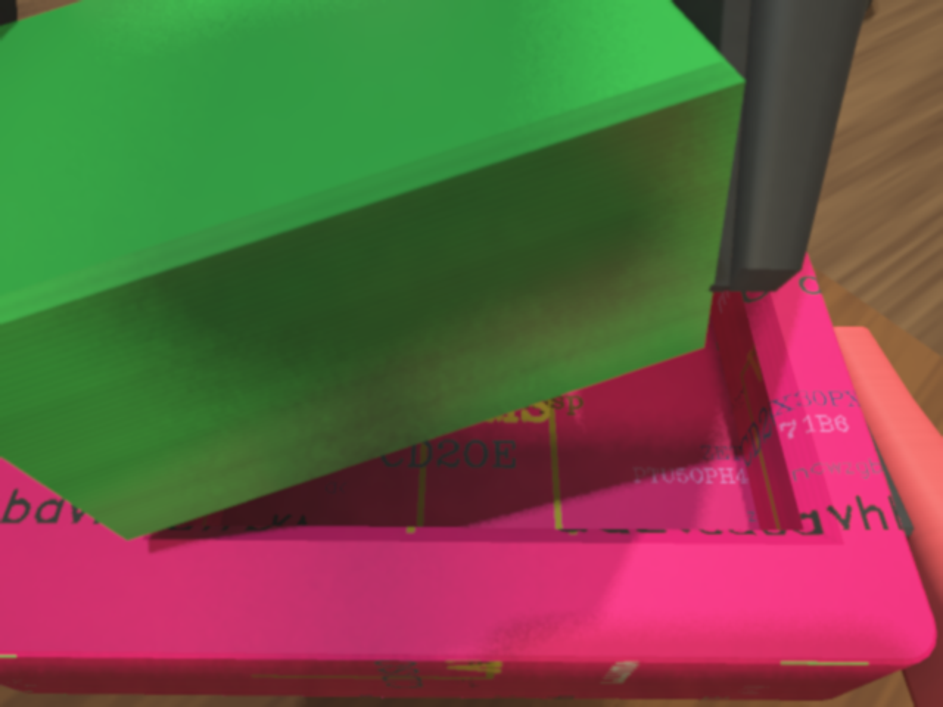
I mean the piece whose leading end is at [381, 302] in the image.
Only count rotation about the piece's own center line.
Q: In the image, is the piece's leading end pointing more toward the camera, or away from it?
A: Away
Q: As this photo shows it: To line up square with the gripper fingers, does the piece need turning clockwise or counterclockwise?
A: Clockwise
